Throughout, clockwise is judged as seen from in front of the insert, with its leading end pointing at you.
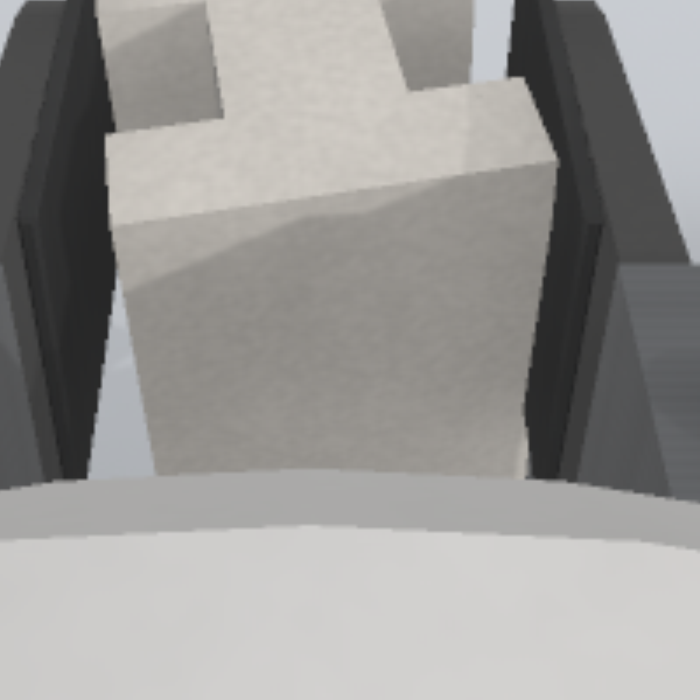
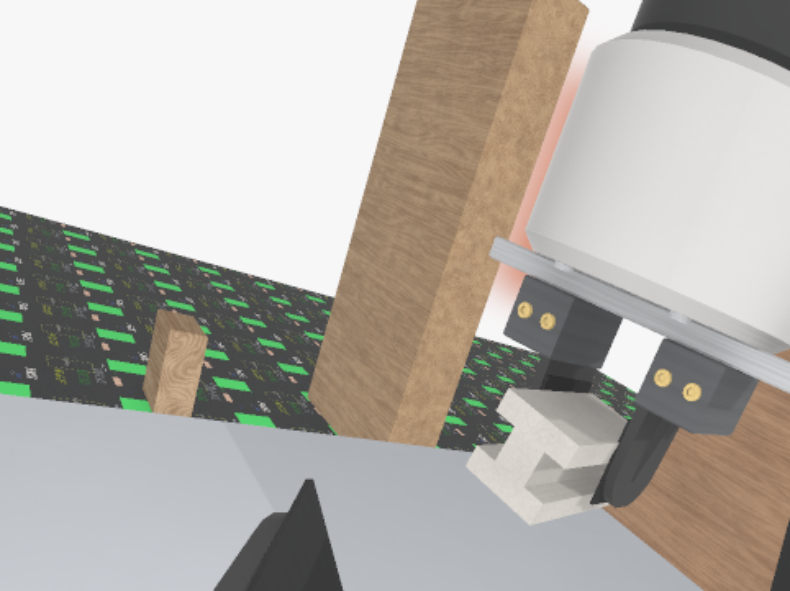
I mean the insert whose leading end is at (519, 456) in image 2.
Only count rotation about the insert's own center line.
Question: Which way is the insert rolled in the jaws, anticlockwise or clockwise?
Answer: Clockwise
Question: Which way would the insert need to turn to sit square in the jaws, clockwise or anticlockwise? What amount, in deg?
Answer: 9.3 deg anticlockwise
